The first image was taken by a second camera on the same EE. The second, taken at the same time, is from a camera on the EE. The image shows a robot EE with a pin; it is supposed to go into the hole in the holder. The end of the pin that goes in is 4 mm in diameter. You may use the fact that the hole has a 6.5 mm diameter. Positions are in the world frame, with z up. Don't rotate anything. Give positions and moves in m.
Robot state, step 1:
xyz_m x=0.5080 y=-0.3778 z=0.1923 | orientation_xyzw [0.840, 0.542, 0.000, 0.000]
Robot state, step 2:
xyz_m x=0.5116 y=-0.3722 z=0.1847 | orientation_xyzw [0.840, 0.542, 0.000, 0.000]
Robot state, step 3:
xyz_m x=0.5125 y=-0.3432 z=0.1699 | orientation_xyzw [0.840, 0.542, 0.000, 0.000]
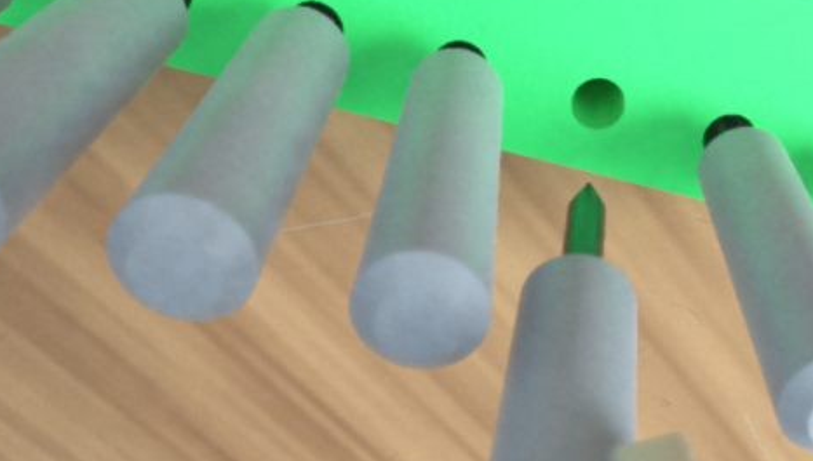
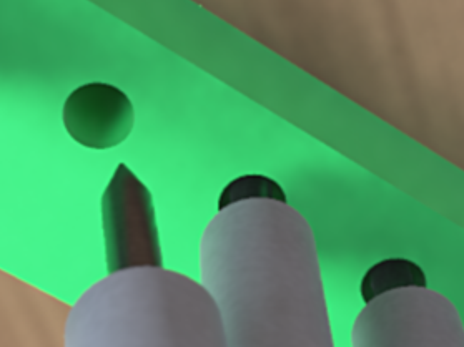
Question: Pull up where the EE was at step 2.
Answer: x=0.5116 y=-0.3722 z=0.1847
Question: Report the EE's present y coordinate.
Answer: -0.3432
